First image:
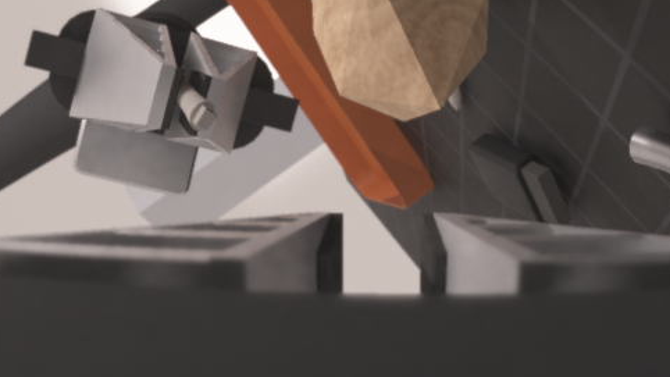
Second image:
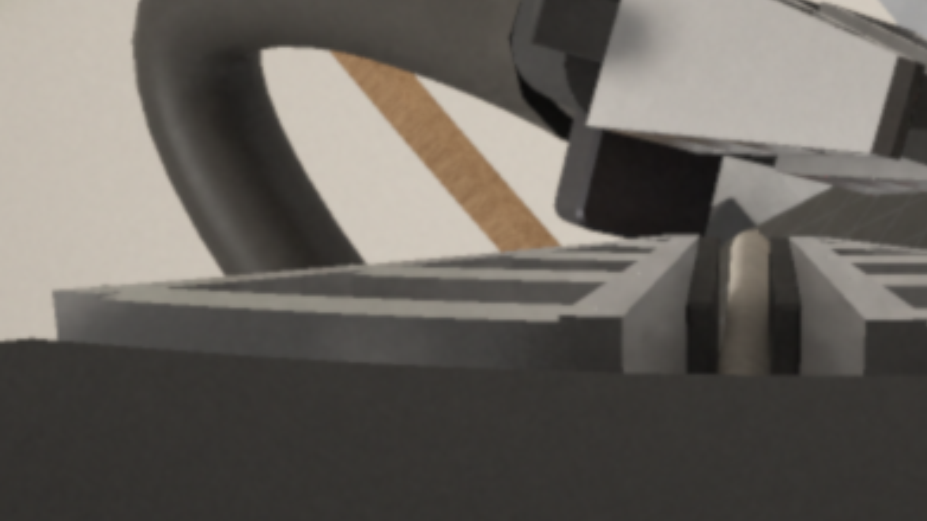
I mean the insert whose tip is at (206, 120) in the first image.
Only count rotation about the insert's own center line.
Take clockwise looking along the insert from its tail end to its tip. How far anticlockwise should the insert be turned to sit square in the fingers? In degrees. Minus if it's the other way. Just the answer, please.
-17
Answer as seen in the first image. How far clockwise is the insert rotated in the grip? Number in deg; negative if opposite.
17
